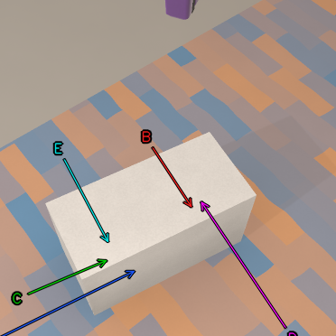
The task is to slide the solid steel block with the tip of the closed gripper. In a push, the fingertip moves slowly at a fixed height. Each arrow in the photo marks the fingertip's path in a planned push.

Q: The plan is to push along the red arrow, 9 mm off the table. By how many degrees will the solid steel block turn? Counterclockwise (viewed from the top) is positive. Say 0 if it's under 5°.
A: -25
